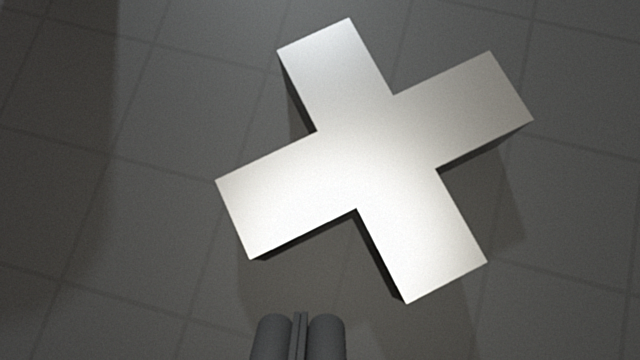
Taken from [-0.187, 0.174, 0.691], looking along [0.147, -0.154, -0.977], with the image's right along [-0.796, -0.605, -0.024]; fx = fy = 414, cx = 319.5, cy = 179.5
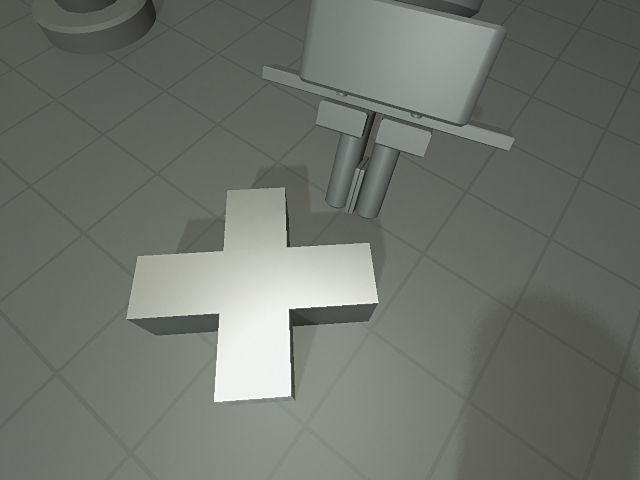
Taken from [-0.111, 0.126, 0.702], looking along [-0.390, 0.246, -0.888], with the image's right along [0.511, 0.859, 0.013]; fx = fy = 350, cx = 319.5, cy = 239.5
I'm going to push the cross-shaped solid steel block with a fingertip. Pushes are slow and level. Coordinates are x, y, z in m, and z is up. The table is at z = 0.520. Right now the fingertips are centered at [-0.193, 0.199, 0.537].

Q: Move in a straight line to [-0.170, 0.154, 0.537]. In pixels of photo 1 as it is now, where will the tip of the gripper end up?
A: [327, 198]

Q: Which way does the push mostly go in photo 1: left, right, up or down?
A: up

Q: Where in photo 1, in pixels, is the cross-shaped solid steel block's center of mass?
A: [371, 161]

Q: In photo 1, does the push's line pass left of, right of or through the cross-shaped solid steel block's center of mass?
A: Left of it

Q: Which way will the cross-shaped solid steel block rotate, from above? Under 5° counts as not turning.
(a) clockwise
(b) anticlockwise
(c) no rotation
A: a
